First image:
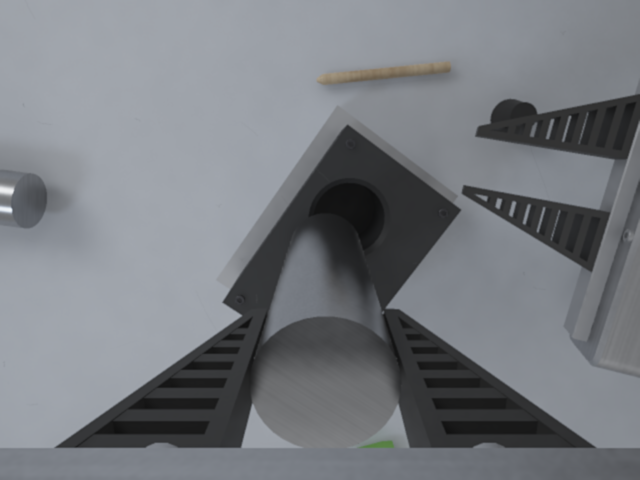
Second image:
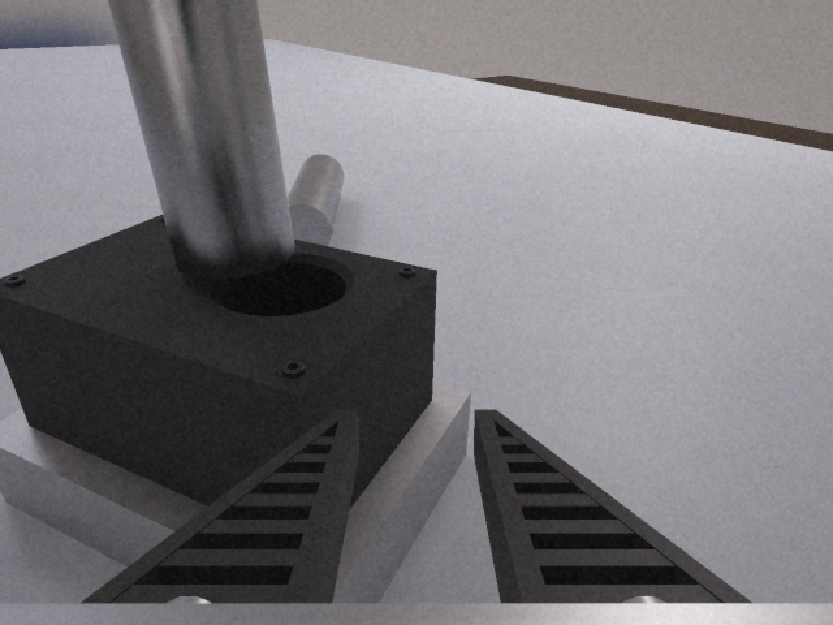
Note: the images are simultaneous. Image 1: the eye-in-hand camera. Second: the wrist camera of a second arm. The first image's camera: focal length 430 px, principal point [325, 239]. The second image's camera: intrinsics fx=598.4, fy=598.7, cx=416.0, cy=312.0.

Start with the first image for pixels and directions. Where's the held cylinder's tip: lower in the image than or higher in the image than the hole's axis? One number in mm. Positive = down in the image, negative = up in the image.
+11.0
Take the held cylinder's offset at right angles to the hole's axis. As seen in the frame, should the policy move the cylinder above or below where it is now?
Above
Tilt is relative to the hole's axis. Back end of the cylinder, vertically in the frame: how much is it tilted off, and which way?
3°, down
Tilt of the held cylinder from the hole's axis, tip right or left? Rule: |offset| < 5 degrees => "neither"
neither
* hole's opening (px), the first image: [349, 219]
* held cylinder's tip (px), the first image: [325, 247]
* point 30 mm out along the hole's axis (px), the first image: [356, 232]
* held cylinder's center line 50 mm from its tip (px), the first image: [325, 293]
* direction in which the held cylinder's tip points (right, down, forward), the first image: [0.00, -0.25, 0.97]
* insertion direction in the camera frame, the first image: [-0.02, -0.19, 0.98]
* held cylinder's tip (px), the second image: [236, 254]
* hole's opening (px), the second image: [283, 281]
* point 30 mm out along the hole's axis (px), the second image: [270, 154]
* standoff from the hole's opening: 3.2 mm
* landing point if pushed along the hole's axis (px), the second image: [238, 266]
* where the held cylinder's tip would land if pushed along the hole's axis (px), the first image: [325, 246]
